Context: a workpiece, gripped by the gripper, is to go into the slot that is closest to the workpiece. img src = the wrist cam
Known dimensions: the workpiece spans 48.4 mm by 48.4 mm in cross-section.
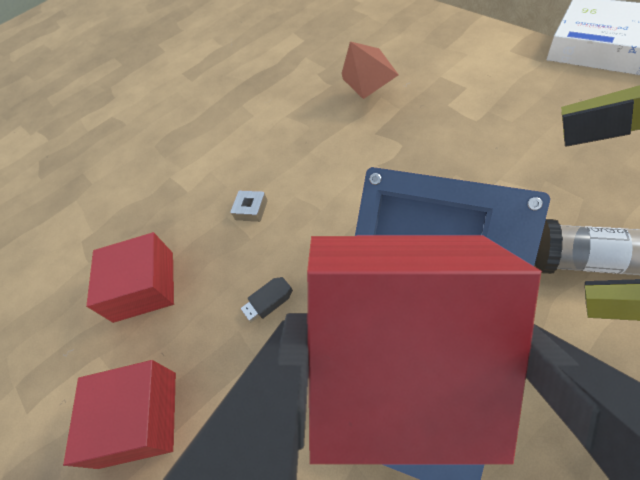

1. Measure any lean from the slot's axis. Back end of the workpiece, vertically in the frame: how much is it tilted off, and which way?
9°, down
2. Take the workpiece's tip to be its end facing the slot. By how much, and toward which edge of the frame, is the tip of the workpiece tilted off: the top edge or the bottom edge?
9° toward the top edge
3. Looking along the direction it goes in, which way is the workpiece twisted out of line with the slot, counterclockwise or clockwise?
It's twisted 8° counterclockwise out of line.
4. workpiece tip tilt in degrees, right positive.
-20
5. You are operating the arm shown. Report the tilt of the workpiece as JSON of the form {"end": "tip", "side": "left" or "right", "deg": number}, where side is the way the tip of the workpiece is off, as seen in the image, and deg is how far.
{"end": "tip", "side": "left", "deg": 20}
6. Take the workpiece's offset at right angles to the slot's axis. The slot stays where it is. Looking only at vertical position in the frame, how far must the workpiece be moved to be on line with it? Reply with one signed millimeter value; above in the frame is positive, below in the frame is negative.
+9.0 mm
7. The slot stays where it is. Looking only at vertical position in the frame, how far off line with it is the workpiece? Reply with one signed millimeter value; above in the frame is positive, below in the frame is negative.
-9.0 mm
